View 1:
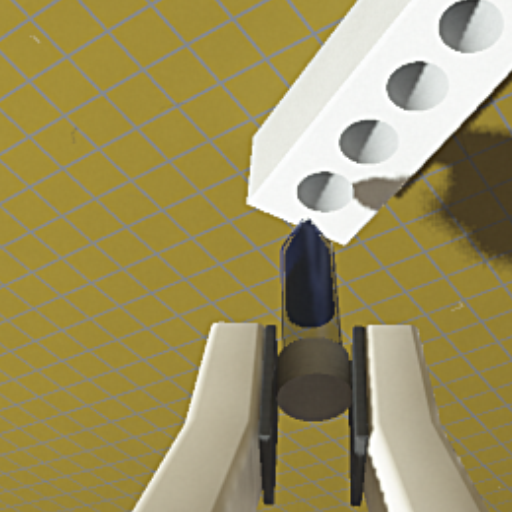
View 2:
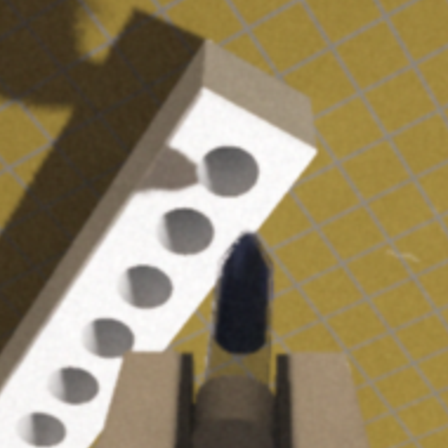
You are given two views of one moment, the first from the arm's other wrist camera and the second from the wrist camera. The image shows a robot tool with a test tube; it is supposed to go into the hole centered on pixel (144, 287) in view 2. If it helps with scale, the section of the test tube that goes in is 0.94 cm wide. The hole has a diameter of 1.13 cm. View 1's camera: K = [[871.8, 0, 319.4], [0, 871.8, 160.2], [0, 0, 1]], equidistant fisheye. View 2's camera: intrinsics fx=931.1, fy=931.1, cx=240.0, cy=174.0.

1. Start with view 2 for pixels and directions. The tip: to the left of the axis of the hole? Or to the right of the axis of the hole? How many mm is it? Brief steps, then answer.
Tip at [247, 233], hole at [144, 287]
Gap along the axis ≈ 12.3 mm
Pushed straight in, it lands at [247, 193]
Its miss has a component of 95.2 px right
Scale that way ≈ 5.37 px/mm
Offset = 95.2 / 5.37 = 17.7 mm
Answer: Right, 17.7 mm
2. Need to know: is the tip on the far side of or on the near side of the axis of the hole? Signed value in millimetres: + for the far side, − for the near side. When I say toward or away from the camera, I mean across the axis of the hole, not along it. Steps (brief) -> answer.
View 2: tip at [247, 233], hole at [144, 287]
View 1: tip at [305, 222], hole at [417, 87]
Let g be the gap along the axis, d the offset away from view 2's camera, and s the offset to the right in view 2
s ≈ 17.7 mm
In view 2 it looks -11.3 mm out along the axis: 0.63 g + 0.77 d - 0.06 s = -11.3
In view 1 it looks 21.7 mm out along the axis: 0.62 g - 0.76 d - 0.2 s = 21.7
Solving: g = 12.2 mm, d = -23.3 mm
Answer: -23.3
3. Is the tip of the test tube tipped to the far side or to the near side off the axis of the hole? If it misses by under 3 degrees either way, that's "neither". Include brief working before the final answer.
If it were straight, the test tube would be seen about 36° from end-on
It's seen about 43° from end-on
Its rear end leans 43 - 36 = 7° to the far side, so its tip points to the near side
Answer: Near side
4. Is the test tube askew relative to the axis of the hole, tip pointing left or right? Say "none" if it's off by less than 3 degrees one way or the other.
none
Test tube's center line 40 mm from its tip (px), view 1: [314, 391]
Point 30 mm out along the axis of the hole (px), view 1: [433, 209]
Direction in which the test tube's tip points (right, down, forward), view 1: [-0.05, -0.57, 0.82]
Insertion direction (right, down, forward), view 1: [0.01, -0.68, 0.74]
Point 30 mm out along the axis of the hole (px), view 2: [128, 402]
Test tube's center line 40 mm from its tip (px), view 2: [232, 434]
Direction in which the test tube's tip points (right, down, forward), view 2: [0.06, -0.64, 0.77]
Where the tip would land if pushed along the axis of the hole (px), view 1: [307, 175]
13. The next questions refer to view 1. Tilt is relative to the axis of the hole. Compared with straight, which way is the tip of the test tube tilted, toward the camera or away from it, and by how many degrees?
Away from the camera, 8°
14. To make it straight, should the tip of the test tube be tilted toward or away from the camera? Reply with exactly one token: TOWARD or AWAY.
TOWARD
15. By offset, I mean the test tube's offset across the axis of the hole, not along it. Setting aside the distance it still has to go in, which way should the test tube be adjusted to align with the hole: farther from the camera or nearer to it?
Nearer
